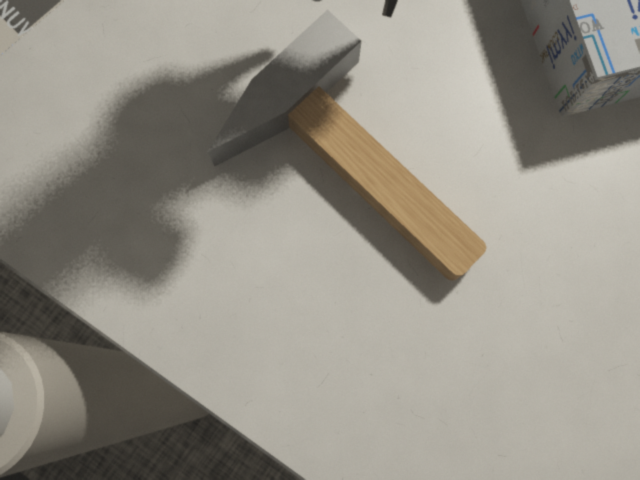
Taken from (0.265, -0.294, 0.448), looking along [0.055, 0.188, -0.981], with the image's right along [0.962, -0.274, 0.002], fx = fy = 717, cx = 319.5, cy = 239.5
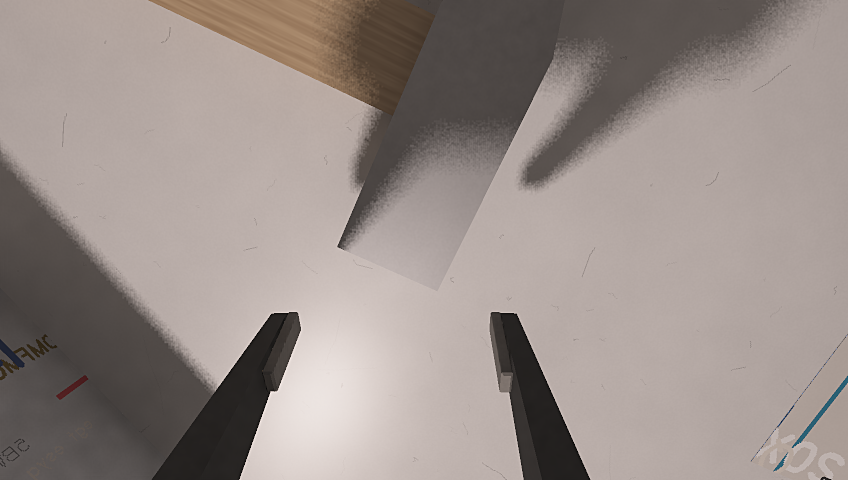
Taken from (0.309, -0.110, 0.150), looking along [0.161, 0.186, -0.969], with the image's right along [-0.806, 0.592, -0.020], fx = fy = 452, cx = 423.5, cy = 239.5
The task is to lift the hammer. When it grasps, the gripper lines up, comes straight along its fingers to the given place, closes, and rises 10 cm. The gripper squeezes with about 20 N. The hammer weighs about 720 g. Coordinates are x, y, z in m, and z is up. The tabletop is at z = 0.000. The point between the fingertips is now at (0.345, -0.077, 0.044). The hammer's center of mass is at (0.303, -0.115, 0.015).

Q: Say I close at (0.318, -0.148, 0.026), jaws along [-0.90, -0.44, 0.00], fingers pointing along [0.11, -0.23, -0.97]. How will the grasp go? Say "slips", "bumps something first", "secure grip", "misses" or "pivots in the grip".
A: misses
